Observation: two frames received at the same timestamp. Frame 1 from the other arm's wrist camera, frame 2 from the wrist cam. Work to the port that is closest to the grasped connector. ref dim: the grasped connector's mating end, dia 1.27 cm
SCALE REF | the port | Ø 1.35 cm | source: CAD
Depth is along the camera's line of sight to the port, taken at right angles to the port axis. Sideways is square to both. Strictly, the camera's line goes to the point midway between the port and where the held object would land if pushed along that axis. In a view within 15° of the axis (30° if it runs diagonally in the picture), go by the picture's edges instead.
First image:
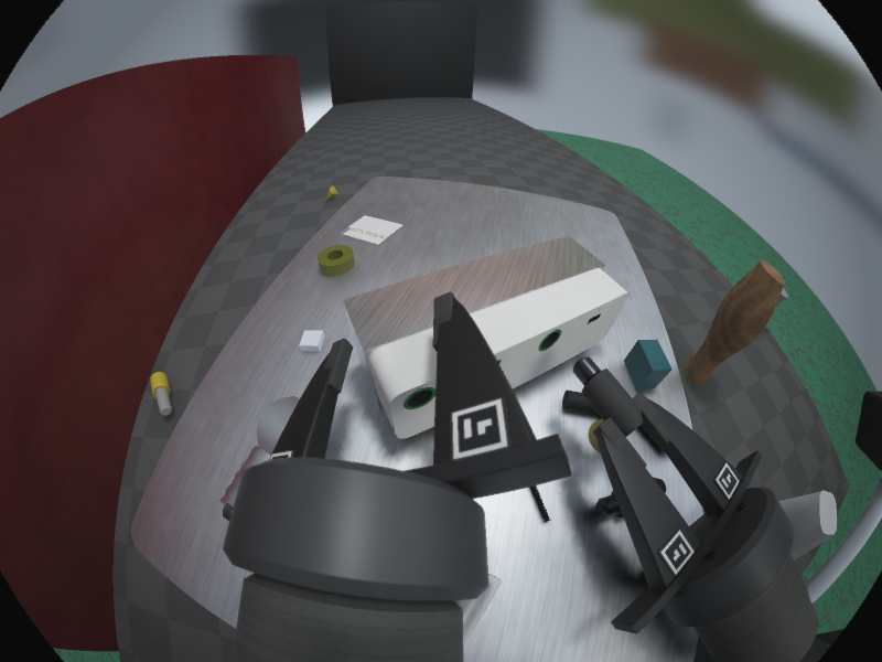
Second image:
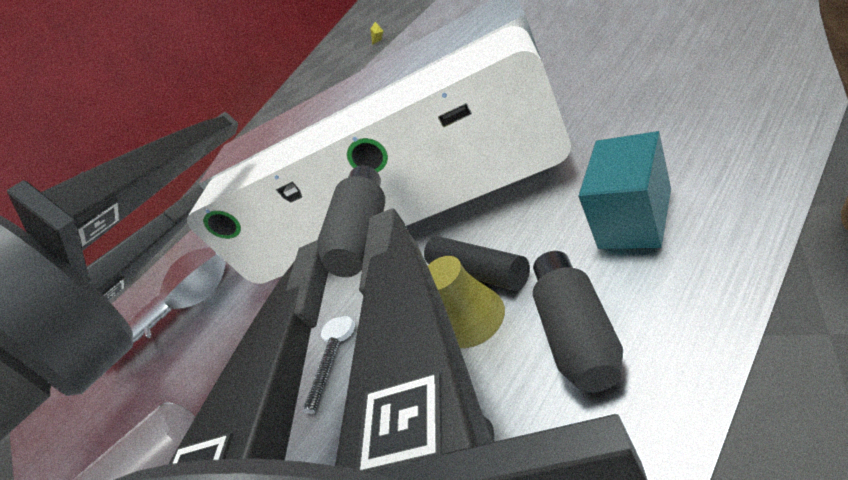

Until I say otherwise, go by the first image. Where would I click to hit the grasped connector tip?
[579, 362]

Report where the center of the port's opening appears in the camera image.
[550, 340]

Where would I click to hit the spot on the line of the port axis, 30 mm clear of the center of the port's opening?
[582, 378]

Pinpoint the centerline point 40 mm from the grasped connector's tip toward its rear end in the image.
[624, 417]

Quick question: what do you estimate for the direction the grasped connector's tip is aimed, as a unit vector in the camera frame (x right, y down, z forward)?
[-0.43, -0.67, 0.61]

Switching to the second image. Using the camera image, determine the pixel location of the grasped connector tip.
[365, 177]

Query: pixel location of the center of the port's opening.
[367, 156]

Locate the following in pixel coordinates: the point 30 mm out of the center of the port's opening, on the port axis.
[359, 197]

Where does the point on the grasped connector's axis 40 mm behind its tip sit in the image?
[347, 244]

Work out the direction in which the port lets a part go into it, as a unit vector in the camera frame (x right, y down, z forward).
[0.01, -0.66, 0.75]

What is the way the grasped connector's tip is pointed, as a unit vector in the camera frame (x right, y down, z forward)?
[0.05, -0.66, 0.75]

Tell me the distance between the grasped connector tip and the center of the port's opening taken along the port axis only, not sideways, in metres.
0.0220 m

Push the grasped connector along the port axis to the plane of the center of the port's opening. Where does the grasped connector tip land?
[371, 148]

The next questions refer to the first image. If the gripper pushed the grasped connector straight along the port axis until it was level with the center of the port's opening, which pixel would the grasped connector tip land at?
[555, 335]

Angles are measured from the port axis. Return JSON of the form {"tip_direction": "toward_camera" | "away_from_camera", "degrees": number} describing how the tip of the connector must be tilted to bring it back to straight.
{"tip_direction": "toward_camera", "degrees": 2}

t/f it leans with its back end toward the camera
true

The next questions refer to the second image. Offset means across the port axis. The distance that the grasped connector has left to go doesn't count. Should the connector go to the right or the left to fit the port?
It should go to the left.

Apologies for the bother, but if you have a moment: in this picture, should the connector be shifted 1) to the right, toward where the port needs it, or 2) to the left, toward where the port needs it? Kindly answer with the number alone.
2
